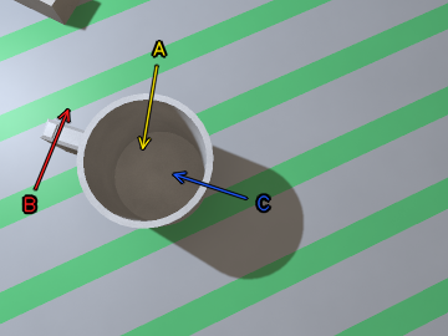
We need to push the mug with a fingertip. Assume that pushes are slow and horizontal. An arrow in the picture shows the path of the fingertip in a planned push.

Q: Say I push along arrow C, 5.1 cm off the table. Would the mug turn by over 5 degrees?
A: No

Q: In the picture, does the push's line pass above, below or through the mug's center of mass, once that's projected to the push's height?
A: Through it

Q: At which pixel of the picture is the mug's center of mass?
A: [145, 166]

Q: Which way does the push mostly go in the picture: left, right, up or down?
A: left

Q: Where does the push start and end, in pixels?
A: From [246, 198] to [174, 174]
